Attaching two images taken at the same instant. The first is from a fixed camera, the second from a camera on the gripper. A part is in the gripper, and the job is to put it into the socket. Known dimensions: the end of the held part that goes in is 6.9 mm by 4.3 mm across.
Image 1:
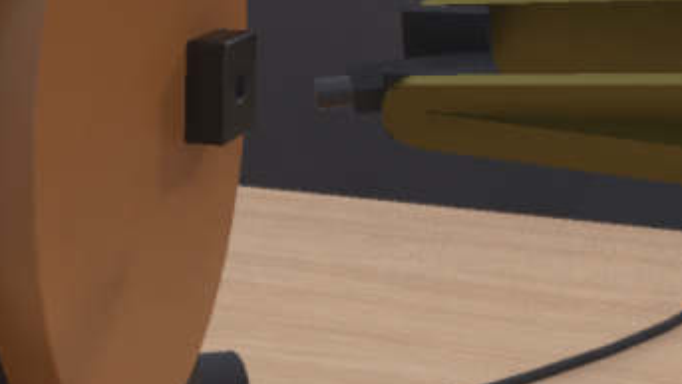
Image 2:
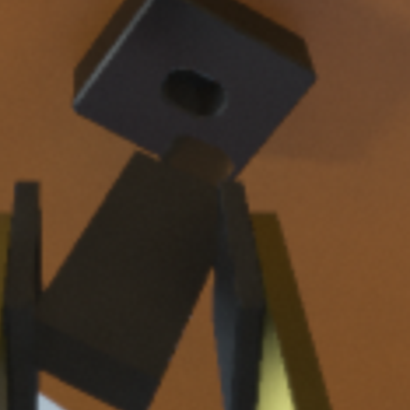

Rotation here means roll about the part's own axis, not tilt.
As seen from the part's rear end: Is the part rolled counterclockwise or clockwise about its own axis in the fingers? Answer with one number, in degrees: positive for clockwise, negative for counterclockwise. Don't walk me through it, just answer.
16
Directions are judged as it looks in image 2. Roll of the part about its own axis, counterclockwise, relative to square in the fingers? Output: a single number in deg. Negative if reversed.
-16
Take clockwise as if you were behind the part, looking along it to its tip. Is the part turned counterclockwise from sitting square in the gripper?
No
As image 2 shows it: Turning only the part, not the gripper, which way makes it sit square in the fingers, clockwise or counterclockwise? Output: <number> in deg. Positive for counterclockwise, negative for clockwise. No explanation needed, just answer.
16
